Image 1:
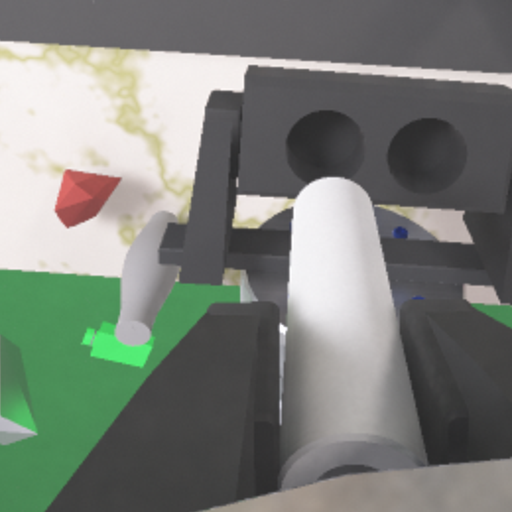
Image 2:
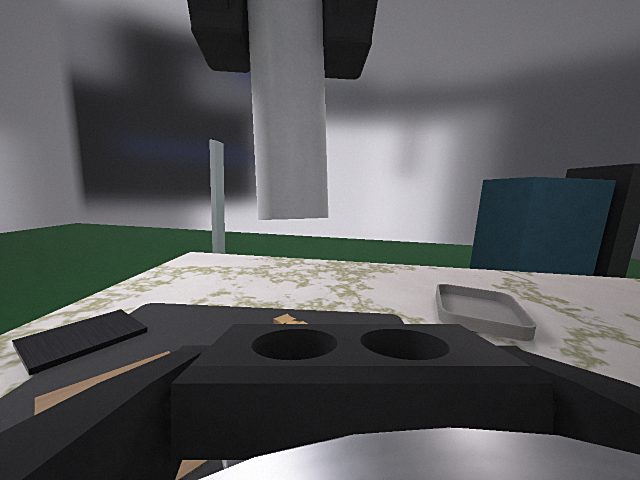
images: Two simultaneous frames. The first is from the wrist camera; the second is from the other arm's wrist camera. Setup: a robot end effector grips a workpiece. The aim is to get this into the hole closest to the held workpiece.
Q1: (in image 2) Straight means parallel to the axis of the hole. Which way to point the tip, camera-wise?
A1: Toward the camera.
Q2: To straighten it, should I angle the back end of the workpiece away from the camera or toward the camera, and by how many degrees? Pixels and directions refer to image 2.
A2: Away from the camera, 5 degrees
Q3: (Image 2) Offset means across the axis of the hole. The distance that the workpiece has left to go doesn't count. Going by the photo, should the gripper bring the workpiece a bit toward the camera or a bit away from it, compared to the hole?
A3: A bit away from the camera, 3.6 mm.
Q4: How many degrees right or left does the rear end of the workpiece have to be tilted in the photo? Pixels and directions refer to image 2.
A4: 2° right.
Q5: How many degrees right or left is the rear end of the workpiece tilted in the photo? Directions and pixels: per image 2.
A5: 2° left.
